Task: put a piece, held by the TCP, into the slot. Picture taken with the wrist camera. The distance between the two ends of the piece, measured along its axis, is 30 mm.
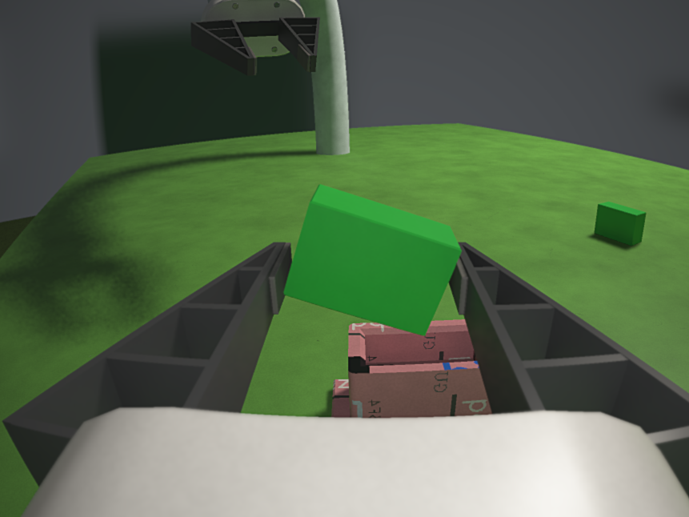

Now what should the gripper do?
Tilt the piece's upper end 19° left, pivoting on its bottom. Twist it 2° counterclockwise, as seen from its upper end. Shift the piece 25 mm right and 26 mm farther from the camera. Then push it straight in.

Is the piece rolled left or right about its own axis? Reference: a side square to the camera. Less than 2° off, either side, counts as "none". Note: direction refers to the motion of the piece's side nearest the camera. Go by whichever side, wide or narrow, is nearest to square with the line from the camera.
Right

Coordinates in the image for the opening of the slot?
(424, 343)

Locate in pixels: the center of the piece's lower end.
(356, 301)

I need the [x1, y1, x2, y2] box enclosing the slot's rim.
[364, 326, 490, 363]

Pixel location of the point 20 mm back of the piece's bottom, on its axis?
(375, 245)

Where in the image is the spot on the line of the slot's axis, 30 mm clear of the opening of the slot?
(427, 275)

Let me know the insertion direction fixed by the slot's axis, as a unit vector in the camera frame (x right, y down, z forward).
[0.01, 0.94, 0.34]

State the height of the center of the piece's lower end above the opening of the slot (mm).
32

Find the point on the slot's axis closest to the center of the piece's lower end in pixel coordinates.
(428, 270)

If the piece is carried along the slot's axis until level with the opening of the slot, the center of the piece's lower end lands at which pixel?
(358, 381)

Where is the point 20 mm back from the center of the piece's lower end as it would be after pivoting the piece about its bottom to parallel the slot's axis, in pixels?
(354, 242)
